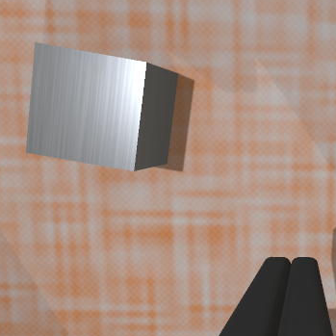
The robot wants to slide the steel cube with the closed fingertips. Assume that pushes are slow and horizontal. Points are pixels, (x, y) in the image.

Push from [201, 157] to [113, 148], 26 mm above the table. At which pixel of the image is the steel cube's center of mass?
[108, 109]

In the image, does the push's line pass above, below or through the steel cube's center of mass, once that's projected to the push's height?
Below it

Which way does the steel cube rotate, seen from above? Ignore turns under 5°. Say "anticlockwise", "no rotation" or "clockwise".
clockwise
